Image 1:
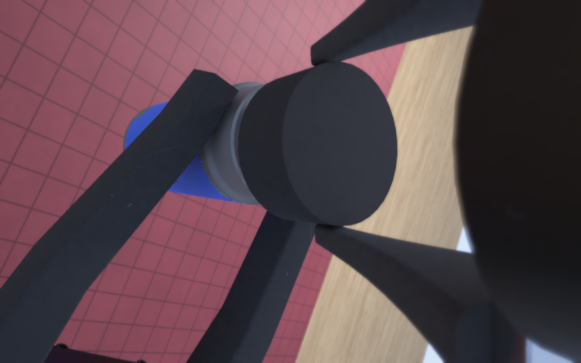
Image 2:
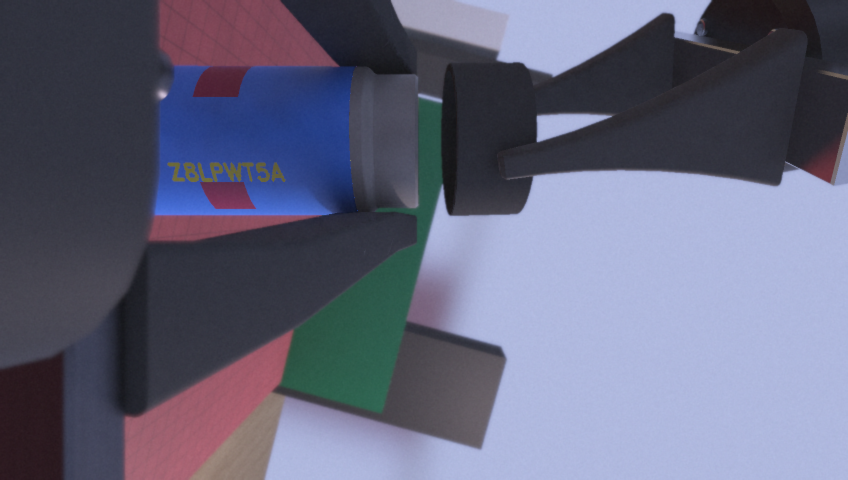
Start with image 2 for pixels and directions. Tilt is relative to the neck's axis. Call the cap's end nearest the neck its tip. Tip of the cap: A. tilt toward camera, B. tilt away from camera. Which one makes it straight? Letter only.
B
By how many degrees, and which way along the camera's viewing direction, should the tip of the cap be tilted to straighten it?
2.8° away from the camera
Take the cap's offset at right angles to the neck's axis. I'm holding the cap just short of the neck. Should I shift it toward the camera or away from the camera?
I should shift it away from the camera.
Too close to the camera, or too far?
Too close.
